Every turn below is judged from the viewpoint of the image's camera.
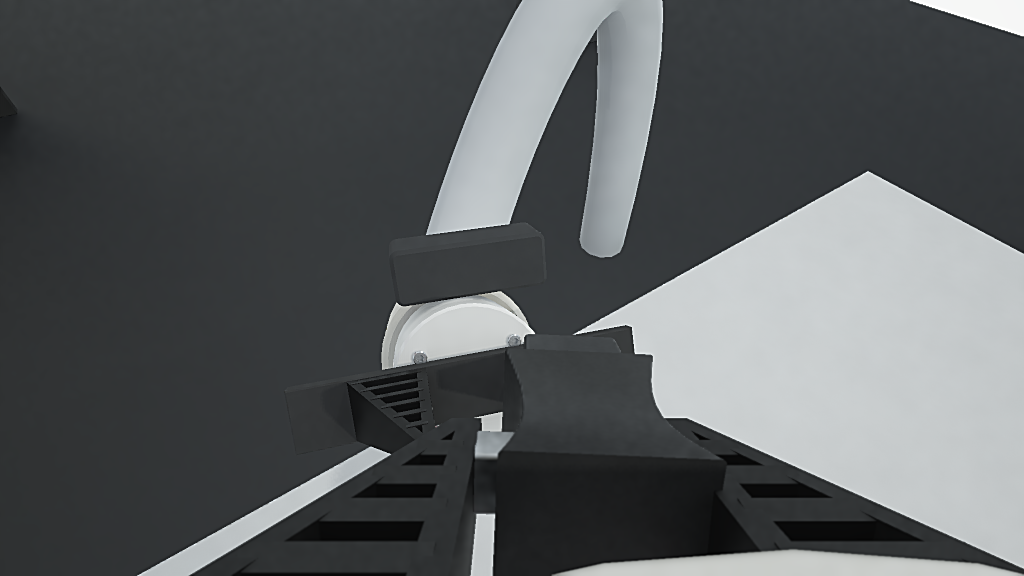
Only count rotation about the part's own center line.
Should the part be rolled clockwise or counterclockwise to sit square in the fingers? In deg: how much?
Counterclockwise, 3°
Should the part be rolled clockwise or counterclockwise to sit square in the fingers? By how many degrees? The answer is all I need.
Counterclockwise, 3°
